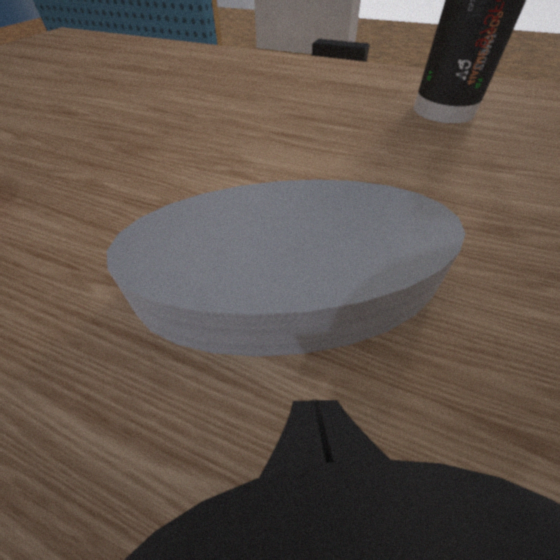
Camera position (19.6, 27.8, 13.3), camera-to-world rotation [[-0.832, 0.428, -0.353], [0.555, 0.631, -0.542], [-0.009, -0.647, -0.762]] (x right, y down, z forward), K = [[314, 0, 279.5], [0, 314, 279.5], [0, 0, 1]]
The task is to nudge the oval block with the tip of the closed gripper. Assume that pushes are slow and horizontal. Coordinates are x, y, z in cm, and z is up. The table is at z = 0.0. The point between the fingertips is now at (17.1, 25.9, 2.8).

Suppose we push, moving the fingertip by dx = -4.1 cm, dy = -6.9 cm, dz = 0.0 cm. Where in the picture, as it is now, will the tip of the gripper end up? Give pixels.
(294, 247)

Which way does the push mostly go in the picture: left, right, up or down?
up

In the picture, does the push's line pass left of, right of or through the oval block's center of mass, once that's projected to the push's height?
Through it

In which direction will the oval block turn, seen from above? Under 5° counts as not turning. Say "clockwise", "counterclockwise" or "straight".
straight
